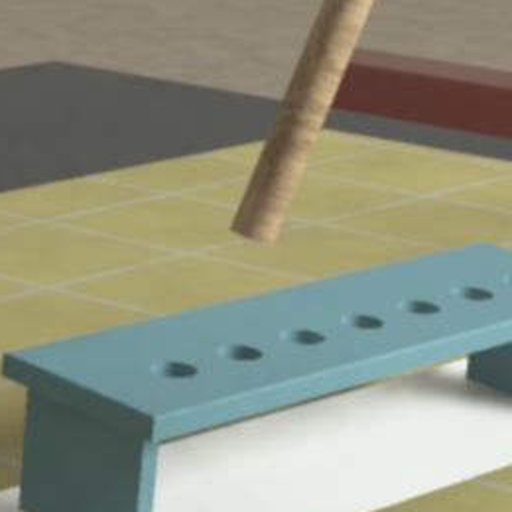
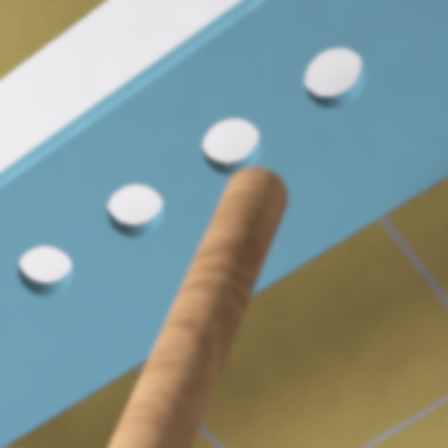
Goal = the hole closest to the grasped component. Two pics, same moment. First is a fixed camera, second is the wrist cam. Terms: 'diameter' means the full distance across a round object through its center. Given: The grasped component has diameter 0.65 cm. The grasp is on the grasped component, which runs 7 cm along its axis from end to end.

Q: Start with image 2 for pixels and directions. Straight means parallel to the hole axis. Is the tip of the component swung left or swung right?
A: It's swung right.
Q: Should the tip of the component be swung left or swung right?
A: It should be swung left.
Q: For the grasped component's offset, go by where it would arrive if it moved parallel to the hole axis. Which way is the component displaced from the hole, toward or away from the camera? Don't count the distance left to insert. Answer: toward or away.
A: toward
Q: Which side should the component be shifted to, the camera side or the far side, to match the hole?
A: The far side, 2.9 mm.
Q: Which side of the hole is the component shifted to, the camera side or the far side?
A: The camera side, 2.9 mm.
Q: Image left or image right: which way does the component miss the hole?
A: Image right
